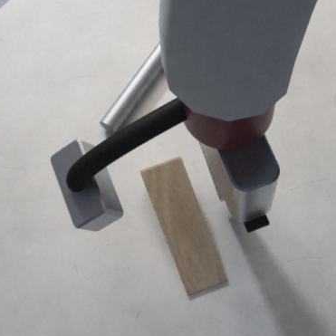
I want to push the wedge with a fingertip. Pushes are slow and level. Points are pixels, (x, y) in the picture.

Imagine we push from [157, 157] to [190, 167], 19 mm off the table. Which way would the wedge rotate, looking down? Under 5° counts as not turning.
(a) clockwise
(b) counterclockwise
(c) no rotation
a
